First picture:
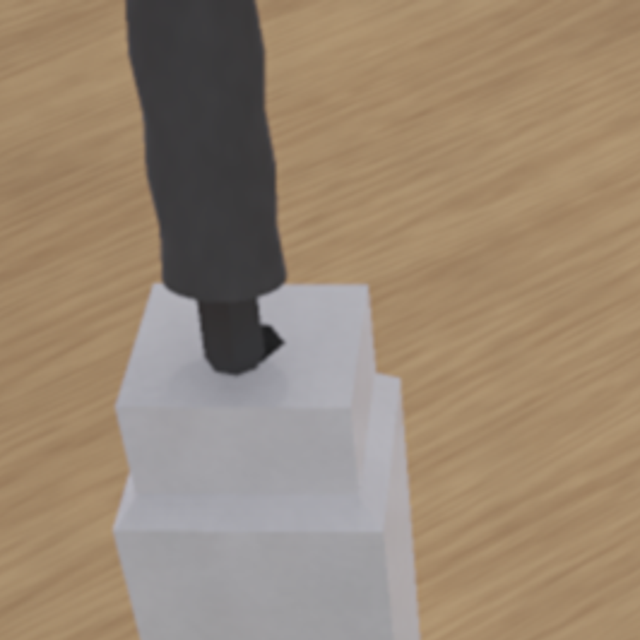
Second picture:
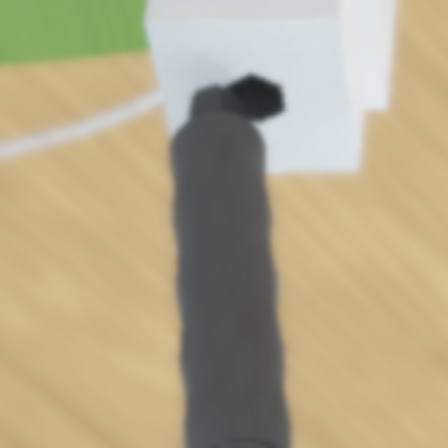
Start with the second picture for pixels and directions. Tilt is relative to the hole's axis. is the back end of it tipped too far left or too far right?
right
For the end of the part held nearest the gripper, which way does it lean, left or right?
right
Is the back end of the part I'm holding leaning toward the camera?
Yes.
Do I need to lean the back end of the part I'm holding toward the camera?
No.
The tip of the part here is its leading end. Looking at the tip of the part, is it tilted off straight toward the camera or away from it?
Away
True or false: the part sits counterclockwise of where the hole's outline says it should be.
False.
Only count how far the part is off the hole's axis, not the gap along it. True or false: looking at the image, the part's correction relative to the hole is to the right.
True
